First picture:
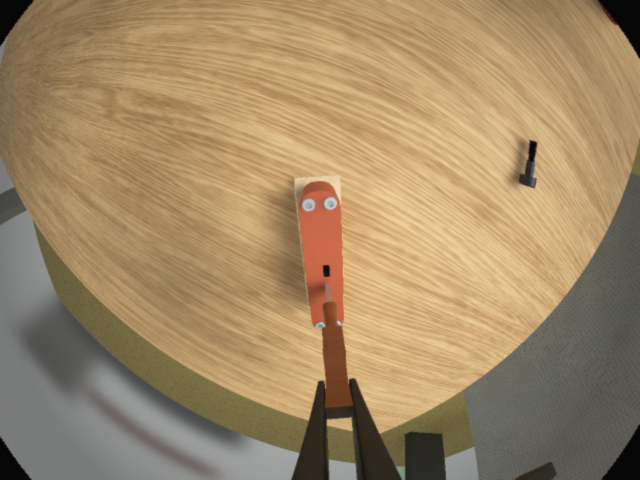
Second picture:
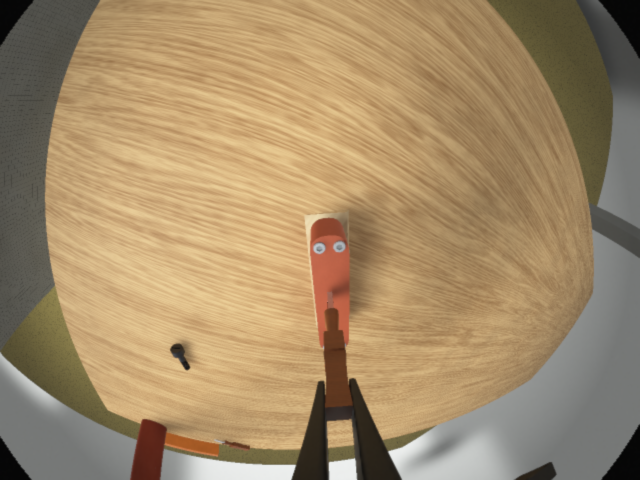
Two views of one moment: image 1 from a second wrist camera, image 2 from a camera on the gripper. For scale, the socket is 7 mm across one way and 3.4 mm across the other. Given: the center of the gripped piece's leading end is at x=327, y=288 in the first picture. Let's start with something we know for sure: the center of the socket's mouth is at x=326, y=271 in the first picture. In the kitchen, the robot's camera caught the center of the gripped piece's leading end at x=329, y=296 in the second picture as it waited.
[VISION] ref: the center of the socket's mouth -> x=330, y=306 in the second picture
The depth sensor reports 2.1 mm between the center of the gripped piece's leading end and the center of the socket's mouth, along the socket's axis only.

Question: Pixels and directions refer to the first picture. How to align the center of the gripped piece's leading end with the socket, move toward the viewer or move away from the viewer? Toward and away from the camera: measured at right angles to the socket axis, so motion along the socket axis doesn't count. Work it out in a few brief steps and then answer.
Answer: The first picture: tip at x=327, y=288, socket at x=326, y=271
The second picture: tip at x=329, y=296, socket at x=330, y=306
Let g be the gap along the axis, d the offset away from the first picture's camera, and s the offset to the right in the first picture
s ≈ 0.0 mm
In the first picture it looks 8.7 mm out along the axis: 0.54 g + 0.84 d = 8.7
In the second picture it looks -5.3 mm out along the axis: 0.66 g - 0.75 d = -5.3
Solving: g = 2.2 mm, d = 9.0 mm
So: toward
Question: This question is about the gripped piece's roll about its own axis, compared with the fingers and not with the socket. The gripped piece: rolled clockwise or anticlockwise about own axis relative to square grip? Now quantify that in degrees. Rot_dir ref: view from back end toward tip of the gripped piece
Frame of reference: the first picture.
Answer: 0°
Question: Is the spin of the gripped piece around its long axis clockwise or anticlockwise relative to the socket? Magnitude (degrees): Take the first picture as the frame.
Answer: 0°
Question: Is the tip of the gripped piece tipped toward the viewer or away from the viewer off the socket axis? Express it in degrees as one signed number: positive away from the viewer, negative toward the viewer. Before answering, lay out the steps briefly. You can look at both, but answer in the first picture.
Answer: If it were straight, the gripped piece would be seen about 37° from end-on
It's seen about 39° from end-on
Its back end leans 39 - 37 = 2° away from the viewer, so its tip points toward the viewer
So: -2
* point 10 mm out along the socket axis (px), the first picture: x=327, y=282
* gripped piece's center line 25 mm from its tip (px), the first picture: x=331, y=324
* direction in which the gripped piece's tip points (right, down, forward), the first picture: [-0.02, -0.46, 0.89]
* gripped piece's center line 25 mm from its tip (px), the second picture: x=332, y=330
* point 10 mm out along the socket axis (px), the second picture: x=331, y=318
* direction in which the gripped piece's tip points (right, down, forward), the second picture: [0.00, -0.39, 0.92]
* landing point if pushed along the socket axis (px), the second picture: x=329, y=293
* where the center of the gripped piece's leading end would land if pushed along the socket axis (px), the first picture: x=327, y=285
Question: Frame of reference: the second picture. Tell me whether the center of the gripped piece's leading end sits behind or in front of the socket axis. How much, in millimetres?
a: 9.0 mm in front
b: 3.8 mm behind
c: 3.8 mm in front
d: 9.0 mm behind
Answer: a
